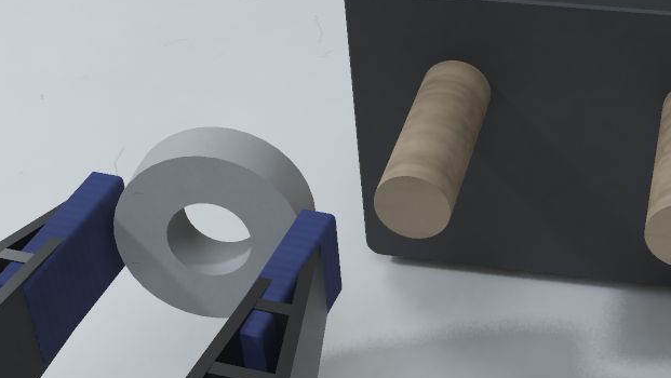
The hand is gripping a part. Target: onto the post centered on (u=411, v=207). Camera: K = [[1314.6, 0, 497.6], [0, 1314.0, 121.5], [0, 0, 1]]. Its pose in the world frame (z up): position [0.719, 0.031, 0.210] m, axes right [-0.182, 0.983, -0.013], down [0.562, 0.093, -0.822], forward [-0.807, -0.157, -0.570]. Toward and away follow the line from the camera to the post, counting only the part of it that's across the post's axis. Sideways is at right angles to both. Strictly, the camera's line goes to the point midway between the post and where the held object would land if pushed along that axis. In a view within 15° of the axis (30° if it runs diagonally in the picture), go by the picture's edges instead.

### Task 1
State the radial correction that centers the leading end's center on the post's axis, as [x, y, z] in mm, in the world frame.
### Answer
[0.0, 36.4, 1.6]

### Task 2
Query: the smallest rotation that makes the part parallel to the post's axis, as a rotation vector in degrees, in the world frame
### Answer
[0, 7, -7]

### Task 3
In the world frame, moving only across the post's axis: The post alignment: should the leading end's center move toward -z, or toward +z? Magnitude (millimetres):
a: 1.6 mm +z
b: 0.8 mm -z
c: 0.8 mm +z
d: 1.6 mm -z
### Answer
a

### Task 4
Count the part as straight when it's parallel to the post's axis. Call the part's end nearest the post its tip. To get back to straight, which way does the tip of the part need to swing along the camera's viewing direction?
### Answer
Toward the camera

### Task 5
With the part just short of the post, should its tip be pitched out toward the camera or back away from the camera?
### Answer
Out toward the camera

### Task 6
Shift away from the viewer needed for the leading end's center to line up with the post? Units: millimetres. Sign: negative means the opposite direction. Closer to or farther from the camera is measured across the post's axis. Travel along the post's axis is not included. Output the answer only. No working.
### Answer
-16.7

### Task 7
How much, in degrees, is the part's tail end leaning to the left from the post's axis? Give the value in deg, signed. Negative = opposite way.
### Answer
-3

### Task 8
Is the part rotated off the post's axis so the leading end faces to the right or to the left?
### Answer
Left

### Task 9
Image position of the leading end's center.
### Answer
(224, 207)

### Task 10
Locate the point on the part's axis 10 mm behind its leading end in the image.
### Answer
(210, 235)

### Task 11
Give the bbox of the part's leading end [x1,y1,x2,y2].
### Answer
[132, 126, 315, 283]

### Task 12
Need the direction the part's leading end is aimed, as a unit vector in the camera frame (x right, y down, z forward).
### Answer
[0.07, -0.47, 0.88]

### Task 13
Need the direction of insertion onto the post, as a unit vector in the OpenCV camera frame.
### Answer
[0.18, -0.56, 0.81]

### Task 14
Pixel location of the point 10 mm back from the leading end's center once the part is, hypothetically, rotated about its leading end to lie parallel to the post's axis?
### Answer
(205, 240)

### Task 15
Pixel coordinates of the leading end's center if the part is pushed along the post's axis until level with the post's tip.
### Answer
(231, 195)
